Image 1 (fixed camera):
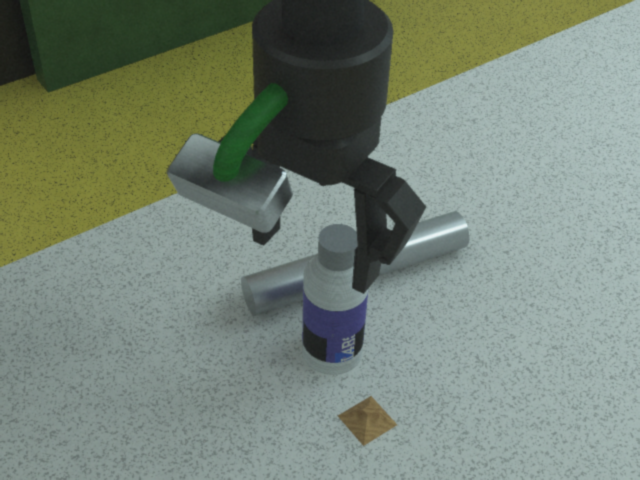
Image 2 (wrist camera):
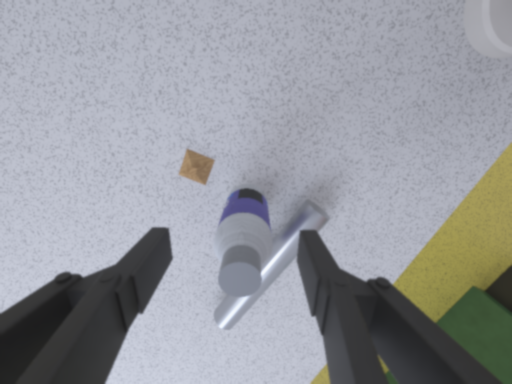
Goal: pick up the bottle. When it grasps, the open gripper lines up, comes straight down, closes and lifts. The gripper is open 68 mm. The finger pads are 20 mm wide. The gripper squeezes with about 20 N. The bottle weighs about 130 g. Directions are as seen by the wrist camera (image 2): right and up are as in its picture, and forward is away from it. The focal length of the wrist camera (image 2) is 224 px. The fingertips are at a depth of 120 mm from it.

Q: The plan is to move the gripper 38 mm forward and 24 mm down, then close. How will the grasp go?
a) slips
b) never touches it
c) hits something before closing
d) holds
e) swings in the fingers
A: d

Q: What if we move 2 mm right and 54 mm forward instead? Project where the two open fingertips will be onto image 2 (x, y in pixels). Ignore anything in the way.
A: (199, 227) and (287, 229)

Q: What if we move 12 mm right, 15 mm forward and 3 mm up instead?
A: (200, 232) and (313, 234)

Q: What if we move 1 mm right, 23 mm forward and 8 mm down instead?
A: (187, 247) and (293, 249)

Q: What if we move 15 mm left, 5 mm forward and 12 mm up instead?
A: (147, 219) and (269, 221)

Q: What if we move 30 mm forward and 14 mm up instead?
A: (188, 211) and (289, 213)

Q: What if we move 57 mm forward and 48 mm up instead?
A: (198, 165) and (284, 167)

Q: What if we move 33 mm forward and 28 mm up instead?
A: (189, 191) and (288, 193)
